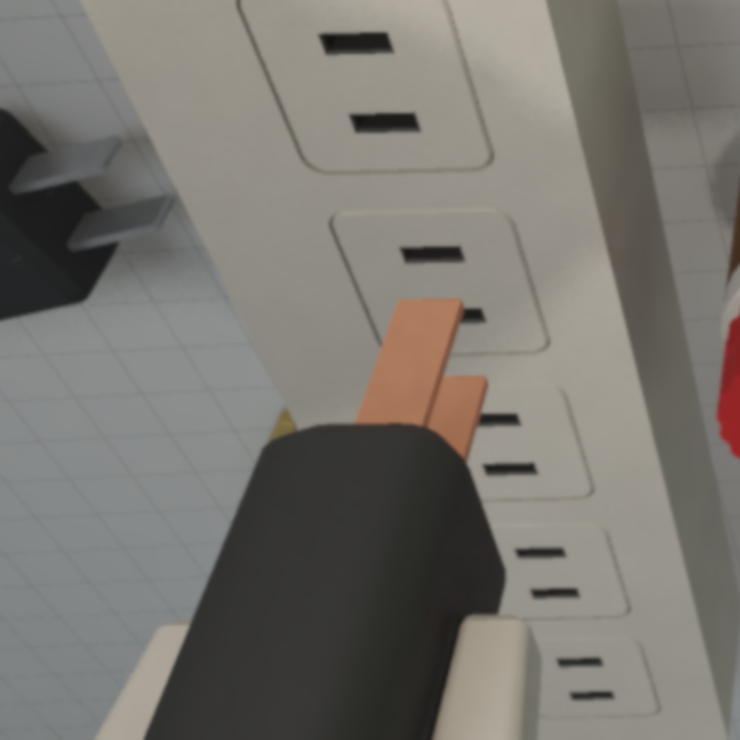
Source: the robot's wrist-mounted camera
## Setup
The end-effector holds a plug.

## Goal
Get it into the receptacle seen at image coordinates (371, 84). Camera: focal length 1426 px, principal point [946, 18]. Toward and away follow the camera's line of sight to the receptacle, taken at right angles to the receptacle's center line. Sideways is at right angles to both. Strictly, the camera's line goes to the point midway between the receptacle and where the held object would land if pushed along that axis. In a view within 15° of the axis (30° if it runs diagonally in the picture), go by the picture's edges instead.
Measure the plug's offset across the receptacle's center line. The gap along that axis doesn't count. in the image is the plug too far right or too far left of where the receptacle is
too far right
